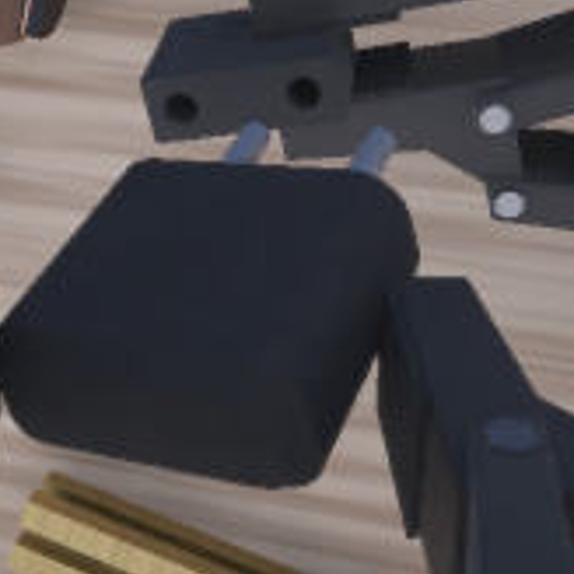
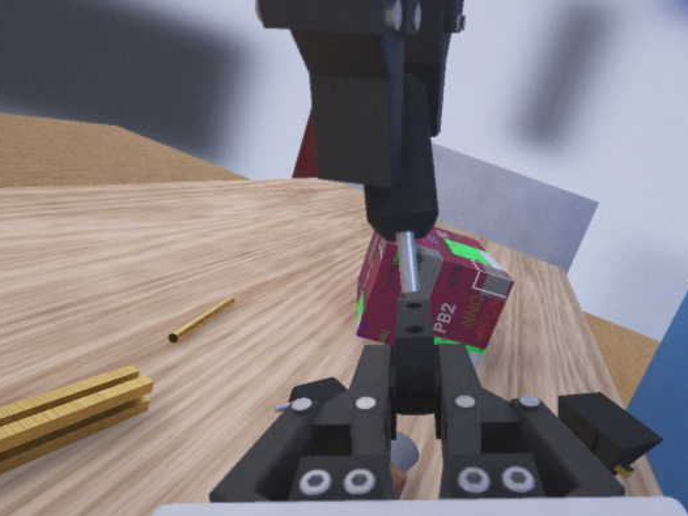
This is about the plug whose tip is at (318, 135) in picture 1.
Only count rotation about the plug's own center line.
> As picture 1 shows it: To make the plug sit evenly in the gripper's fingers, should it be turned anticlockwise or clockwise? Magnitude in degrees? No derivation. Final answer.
clockwise, 18°
